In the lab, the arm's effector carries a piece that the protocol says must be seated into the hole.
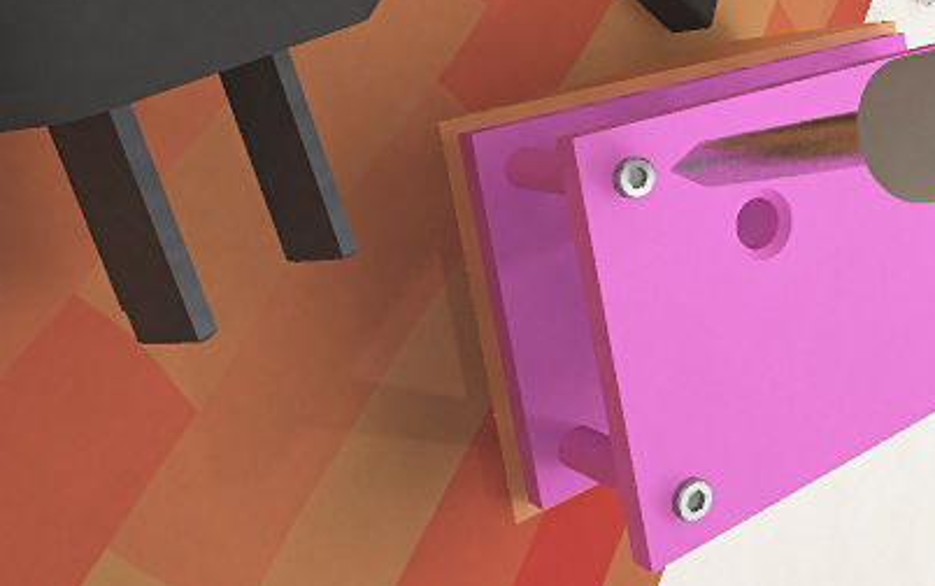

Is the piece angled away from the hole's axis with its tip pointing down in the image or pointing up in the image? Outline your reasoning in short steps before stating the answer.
Tip at [674, 169]
30 mm back along its center line: [847, 140]
If it were straight, that would be at [854, 182]
The difference has a component of 40.9 px up in the image
At about 11.63 px/mm, that's 40.9 / 11.63 = 3.5 mm
Its rear end leans asin(3.5 / 30) = 7° that way, so its tip points down in the image
So: down
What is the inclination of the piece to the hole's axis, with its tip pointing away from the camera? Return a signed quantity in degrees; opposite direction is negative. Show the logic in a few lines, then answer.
If it were straight, the piece would be seen about 30° from end-on
It's seen about 29° from end-on
Its rear end leans 30 - 29 = 1° closer to the camera, so its tip points farther from the camera
So: 1
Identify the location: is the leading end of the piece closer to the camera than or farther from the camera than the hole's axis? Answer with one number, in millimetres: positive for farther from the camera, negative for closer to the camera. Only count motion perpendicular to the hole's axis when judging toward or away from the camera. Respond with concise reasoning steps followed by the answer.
Tip at [674, 169], hole at [763, 224]
Gap along the axis ≈ 1.9 mm
Pushed straight in, it lands at [664, 168]
Its miss has a component of 104.8 px closer to the camera
Scale that way ≈ 7.79 px/mm
Offset = 104.8 / 7.79 = 13.5 mm
So: -13.5
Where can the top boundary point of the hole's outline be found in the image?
[766, 198]
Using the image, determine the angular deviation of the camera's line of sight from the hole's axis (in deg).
35°
